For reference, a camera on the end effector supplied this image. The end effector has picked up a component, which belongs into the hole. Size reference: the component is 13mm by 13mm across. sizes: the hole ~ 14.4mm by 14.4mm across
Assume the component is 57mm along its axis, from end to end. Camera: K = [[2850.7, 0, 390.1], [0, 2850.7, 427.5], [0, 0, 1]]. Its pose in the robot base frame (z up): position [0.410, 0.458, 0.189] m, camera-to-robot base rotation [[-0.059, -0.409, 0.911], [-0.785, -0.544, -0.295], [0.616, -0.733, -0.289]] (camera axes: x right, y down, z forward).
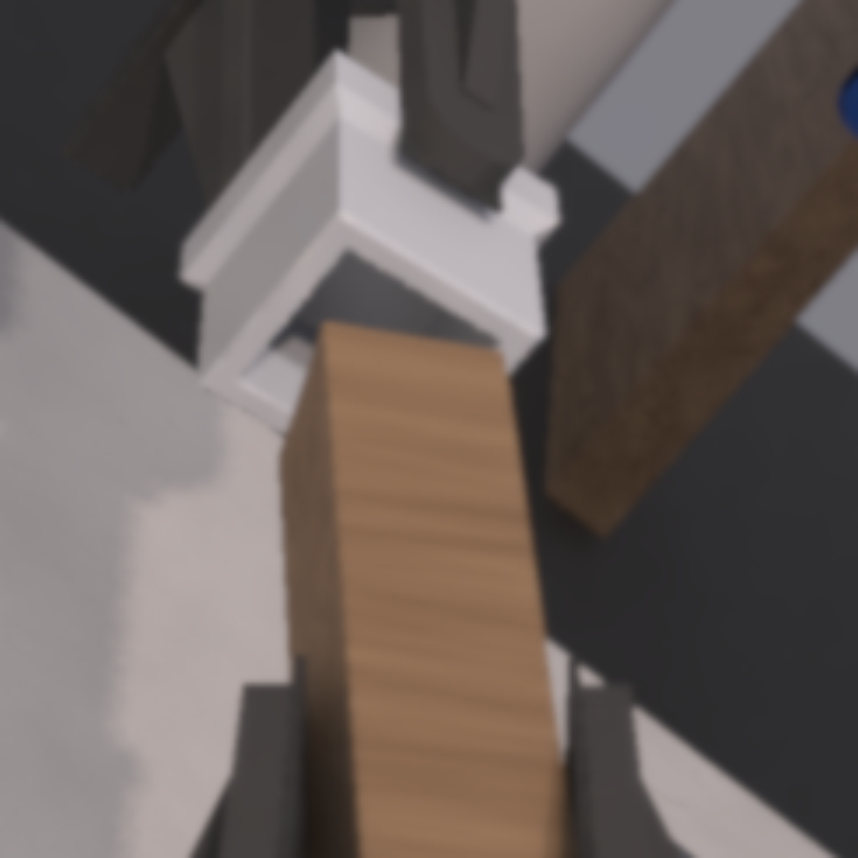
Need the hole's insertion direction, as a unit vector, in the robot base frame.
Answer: [0.98, 0.07, 0.17]

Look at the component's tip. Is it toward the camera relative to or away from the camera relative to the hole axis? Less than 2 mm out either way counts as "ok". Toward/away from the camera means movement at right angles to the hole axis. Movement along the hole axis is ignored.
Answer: Toward

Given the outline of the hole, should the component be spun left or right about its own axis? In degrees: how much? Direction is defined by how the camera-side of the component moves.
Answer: Right, 20.6°

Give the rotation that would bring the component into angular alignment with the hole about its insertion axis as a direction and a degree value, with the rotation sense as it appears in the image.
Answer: clockwise 20.6 deg

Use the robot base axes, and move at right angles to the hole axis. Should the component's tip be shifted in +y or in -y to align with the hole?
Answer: -y

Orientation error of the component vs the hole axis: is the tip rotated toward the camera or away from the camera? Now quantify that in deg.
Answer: Toward, 7.7°

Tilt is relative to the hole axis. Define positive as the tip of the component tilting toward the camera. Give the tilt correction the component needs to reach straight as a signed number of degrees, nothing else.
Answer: -7.7

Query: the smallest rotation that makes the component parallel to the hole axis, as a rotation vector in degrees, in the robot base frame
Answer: [1, 4, -7]

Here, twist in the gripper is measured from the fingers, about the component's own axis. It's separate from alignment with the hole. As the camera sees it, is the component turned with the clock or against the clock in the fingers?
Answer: with

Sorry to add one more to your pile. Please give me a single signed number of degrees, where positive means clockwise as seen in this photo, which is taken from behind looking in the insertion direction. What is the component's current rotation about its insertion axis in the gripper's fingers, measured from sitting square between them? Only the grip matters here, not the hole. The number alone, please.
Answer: 15.7

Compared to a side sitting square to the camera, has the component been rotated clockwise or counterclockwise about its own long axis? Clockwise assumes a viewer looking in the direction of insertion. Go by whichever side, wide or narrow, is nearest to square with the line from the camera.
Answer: Clockwise

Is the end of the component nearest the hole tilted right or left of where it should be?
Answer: left

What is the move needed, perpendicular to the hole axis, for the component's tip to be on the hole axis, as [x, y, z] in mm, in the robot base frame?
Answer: [1.4, -3.6, -6.5]
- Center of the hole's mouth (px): (369, 362)
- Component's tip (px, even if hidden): (389, 401)
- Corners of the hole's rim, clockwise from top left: (347, 249), (501, 343), (391, 469), (239, 381)
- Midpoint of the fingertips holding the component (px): (436, 717)
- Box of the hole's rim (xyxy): [239, 249, 501, 469]
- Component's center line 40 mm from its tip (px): (431, 841)
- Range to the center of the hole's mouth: 21.9 cm
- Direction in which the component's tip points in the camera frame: [-0.06, -0.67, 0.74]
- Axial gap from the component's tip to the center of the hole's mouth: 16.5 mm
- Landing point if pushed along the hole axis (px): (386, 279)
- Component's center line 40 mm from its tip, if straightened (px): (397, 779)
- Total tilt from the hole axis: 8.2°
